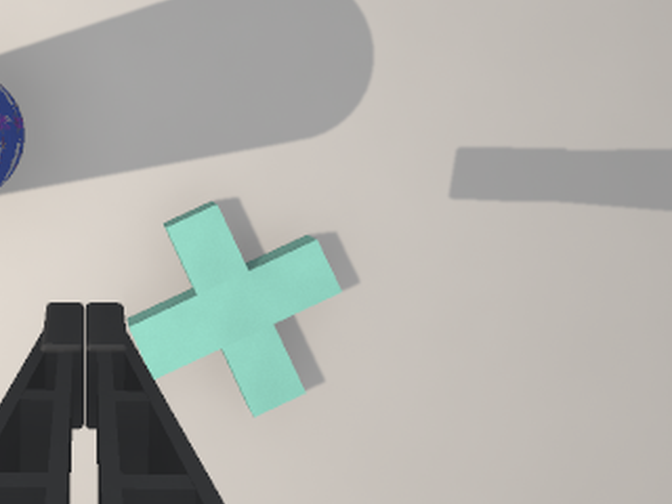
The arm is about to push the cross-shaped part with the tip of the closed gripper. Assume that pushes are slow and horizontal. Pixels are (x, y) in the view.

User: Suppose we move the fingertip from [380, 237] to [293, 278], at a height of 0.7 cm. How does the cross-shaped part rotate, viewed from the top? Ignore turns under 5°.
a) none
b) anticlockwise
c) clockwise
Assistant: a
